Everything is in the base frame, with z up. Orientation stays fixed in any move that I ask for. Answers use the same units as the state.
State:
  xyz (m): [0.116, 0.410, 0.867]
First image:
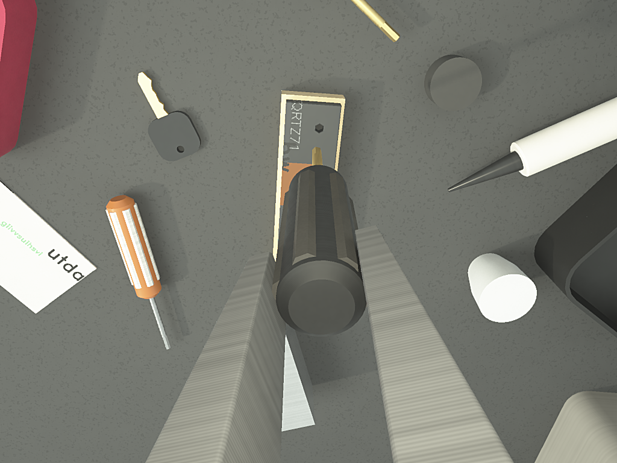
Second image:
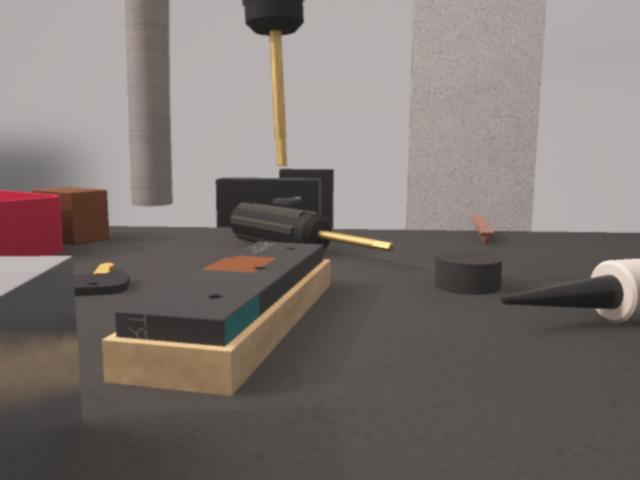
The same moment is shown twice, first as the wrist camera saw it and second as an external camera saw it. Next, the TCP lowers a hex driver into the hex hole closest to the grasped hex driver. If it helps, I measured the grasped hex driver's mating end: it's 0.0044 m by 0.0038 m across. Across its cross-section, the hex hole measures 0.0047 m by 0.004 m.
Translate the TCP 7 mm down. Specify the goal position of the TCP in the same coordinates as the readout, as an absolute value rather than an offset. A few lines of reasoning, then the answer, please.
Now at [0.116, 0.410, 0.867]
Move by [0.000, 0.000, -0.007]
x: 0.116 + 0.000 = 0.116
y: 0.410 + 0.000 = 0.410
z: 0.867 - 0.007 = 0.860
Answer: [0.116, 0.410, 0.860]
